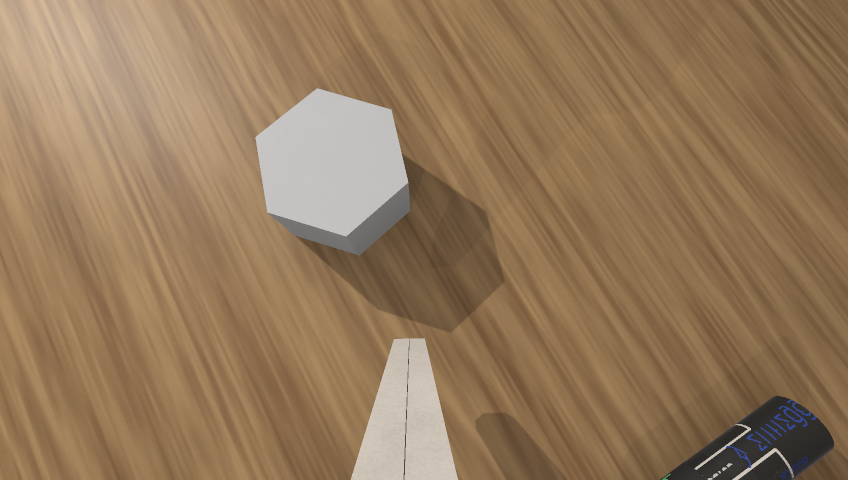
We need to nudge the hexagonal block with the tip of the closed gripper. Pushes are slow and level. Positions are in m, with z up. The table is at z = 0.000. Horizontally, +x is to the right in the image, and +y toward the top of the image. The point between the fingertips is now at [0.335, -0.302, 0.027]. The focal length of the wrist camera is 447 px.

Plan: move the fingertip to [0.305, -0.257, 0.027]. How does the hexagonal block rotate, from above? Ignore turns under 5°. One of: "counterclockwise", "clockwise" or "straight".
clockwise

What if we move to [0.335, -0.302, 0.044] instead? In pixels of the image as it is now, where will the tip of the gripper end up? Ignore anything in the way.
[408, 347]

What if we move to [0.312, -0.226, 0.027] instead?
[347, 131]

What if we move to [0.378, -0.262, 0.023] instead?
[532, 230]
